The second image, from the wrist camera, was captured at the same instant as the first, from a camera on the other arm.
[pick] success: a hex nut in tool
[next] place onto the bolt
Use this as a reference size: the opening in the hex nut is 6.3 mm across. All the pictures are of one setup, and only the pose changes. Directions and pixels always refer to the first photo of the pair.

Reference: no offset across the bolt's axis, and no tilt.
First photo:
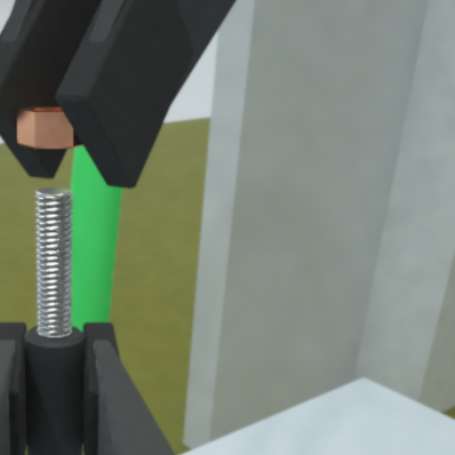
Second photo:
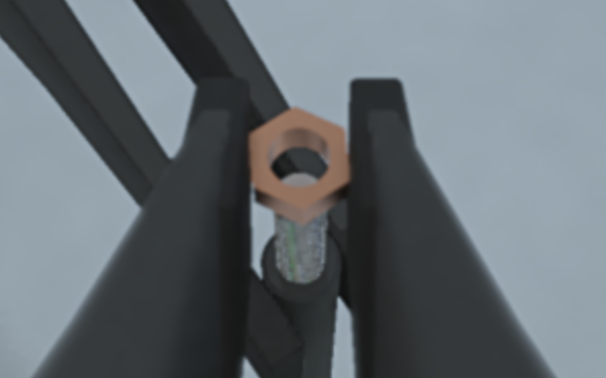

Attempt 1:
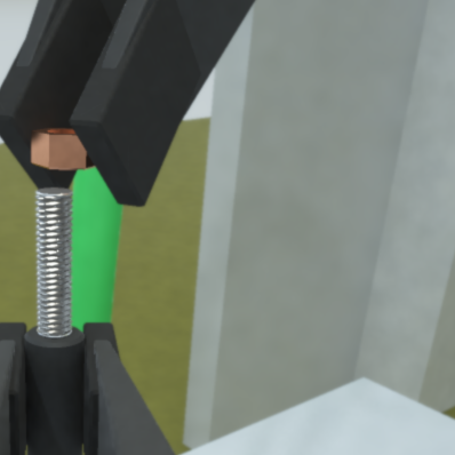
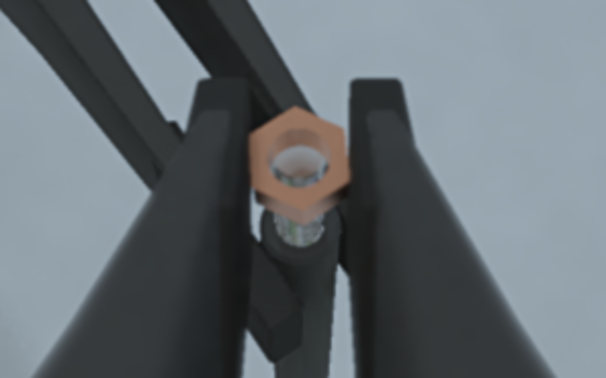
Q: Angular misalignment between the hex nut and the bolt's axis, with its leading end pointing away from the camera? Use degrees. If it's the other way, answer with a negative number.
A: -0.3
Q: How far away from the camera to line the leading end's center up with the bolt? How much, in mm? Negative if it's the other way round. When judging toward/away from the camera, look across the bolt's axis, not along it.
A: -3.1
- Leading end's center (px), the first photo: (66, 165)
